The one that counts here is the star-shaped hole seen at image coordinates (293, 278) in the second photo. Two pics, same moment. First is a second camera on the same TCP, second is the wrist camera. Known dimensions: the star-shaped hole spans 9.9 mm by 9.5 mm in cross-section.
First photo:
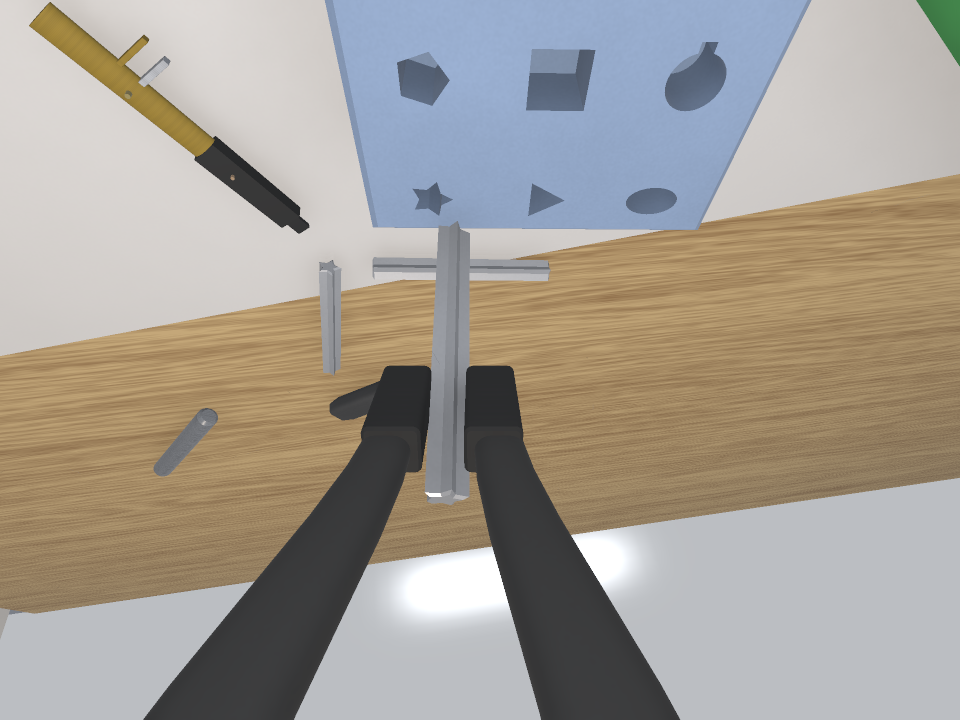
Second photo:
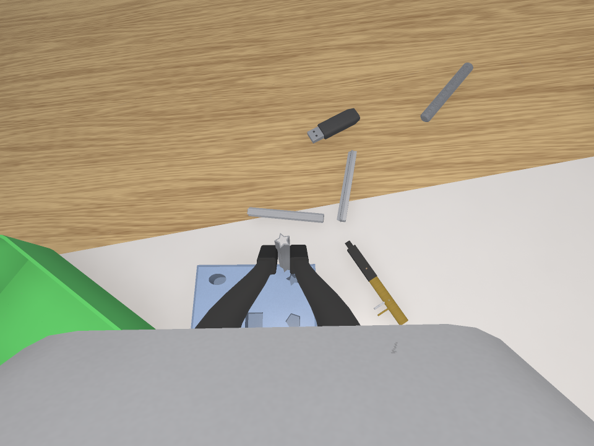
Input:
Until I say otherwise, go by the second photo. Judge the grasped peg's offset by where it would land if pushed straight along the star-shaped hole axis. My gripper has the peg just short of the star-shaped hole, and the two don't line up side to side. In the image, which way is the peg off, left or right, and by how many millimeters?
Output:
Left, 5 mm

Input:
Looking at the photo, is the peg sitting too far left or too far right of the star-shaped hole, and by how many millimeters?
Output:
Too far left, 5 mm

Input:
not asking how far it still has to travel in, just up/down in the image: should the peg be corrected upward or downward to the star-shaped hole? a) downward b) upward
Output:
a
